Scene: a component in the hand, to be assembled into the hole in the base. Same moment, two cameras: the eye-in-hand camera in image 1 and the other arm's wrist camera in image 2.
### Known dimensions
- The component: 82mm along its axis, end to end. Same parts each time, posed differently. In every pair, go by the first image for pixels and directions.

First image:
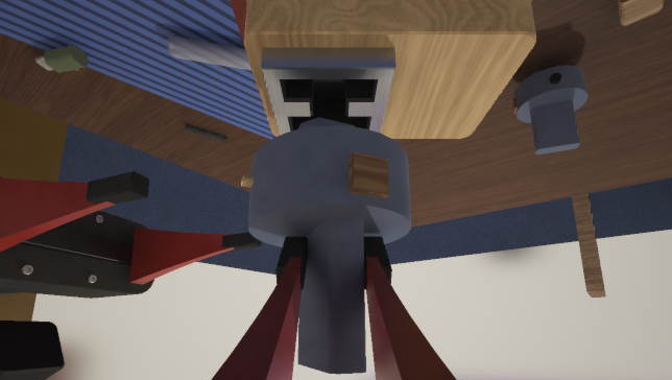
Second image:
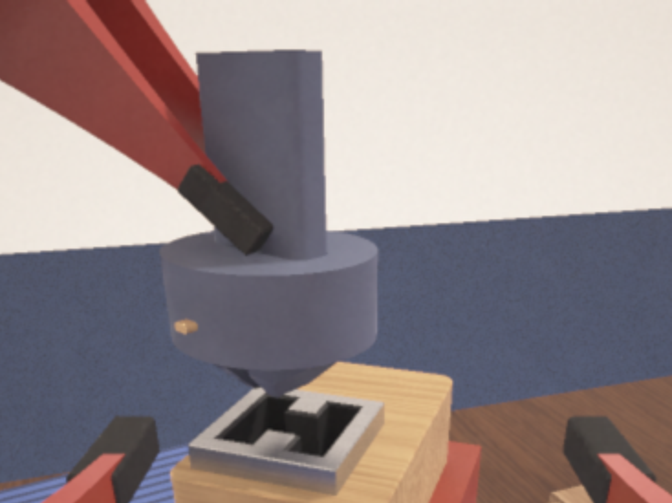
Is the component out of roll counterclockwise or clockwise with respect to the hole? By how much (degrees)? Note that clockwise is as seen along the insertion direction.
clockwise, 22 degrees
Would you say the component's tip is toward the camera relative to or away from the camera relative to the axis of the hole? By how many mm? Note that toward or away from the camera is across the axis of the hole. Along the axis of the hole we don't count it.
toward, 4 mm
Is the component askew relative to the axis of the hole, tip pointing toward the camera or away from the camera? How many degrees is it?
0 degrees
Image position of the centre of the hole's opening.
[329, 109]
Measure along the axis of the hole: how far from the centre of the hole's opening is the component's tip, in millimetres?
11 mm

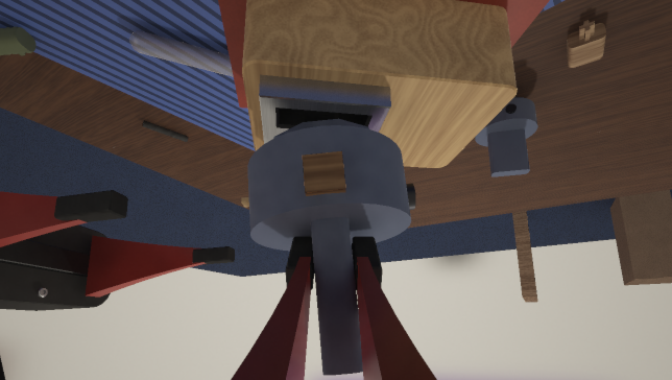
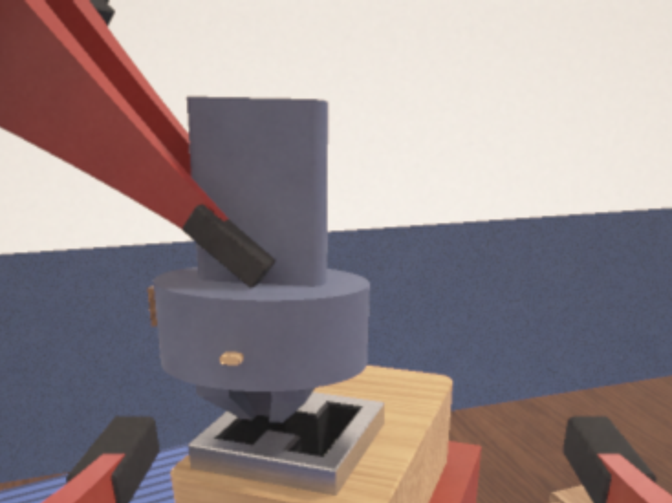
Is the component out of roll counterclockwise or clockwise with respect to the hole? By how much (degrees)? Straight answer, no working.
counterclockwise, 10 degrees
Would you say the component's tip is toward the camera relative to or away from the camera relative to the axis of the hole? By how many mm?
toward, 8 mm
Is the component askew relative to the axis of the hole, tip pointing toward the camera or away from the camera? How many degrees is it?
0 degrees
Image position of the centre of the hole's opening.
[320, 137]
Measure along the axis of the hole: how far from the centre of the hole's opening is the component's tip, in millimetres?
2 mm

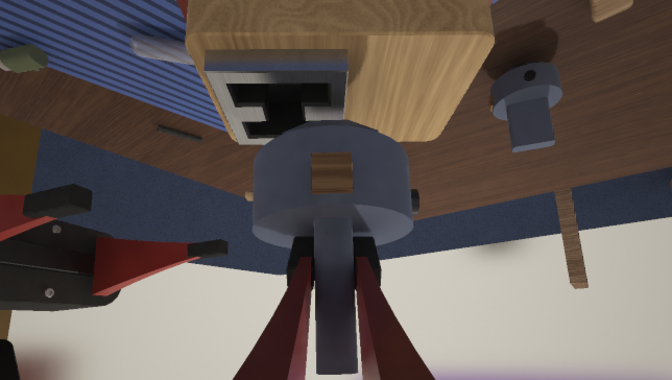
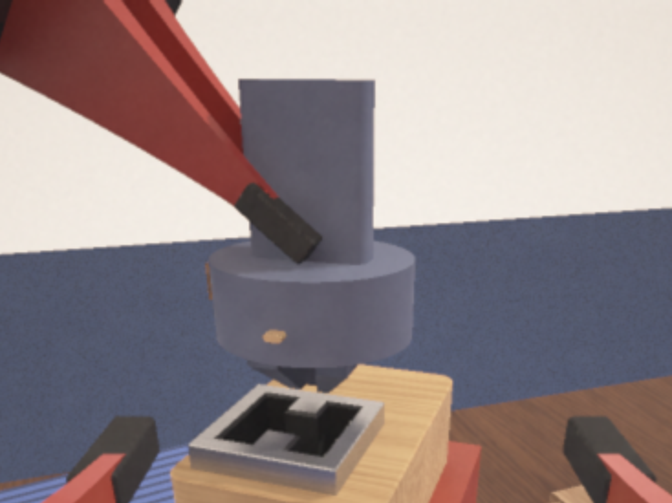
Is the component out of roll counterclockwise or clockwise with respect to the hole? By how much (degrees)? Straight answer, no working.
counterclockwise, 1 degree
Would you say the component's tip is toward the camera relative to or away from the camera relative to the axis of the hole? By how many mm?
away, 1 mm
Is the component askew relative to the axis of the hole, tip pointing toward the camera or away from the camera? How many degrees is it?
0 degrees
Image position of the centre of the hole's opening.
[284, 114]
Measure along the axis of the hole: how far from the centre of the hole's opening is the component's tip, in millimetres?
6 mm

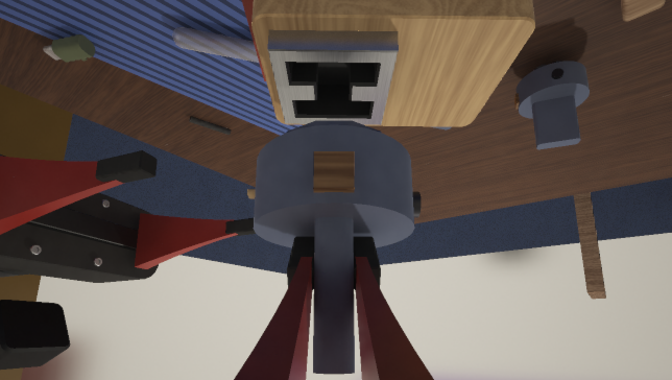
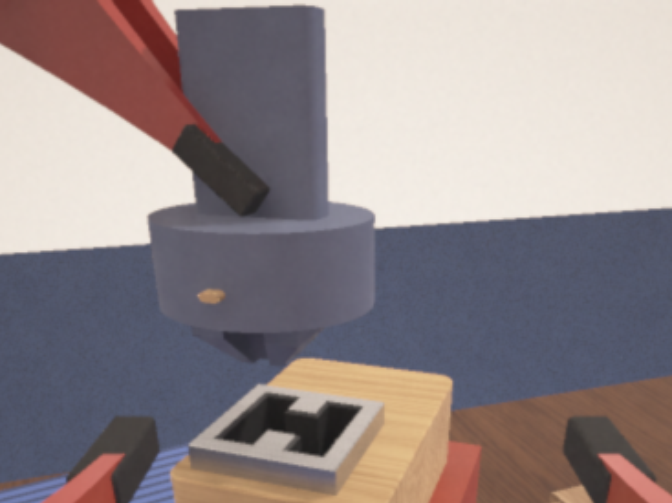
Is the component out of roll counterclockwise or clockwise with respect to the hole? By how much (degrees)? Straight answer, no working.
0 degrees
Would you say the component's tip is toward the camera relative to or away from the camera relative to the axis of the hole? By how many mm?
toward, 6 mm
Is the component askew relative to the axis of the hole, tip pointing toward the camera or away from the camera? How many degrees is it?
0 degrees
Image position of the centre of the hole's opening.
[333, 93]
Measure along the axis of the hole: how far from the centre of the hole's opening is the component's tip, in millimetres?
19 mm

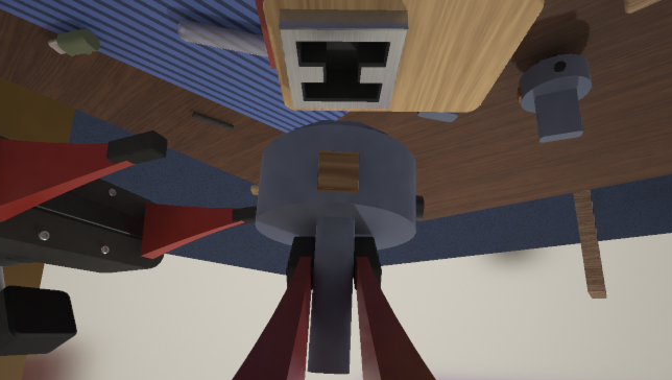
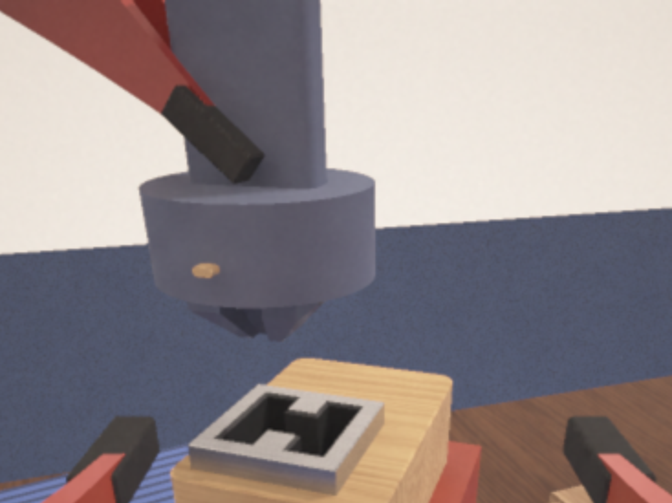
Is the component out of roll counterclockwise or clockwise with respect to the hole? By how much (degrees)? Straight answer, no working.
clockwise, 1 degree
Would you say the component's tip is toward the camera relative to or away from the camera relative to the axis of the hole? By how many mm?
toward, 5 mm
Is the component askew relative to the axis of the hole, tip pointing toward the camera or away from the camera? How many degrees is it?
0 degrees
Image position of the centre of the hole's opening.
[342, 75]
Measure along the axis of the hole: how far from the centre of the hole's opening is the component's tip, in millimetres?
27 mm

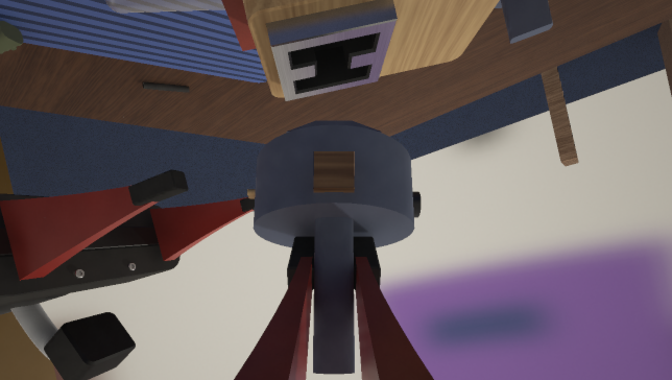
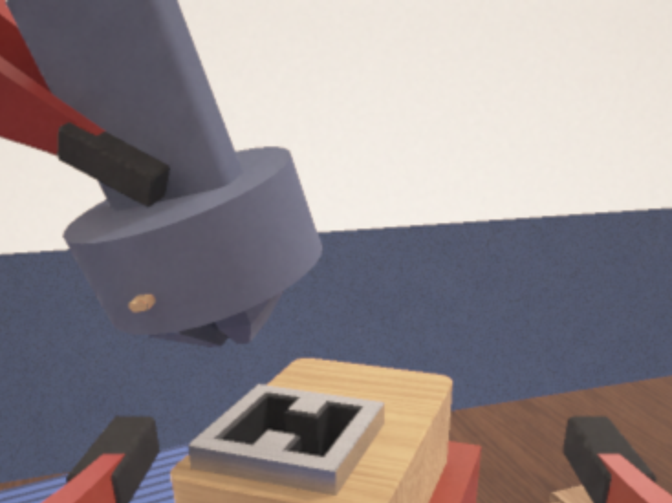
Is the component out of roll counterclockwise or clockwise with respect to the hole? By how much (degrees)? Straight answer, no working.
0 degrees
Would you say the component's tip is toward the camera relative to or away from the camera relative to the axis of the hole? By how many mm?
toward, 12 mm
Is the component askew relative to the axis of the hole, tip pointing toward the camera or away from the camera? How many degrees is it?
away, 14 degrees
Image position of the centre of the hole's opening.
[333, 66]
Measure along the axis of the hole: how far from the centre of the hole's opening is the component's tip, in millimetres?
28 mm
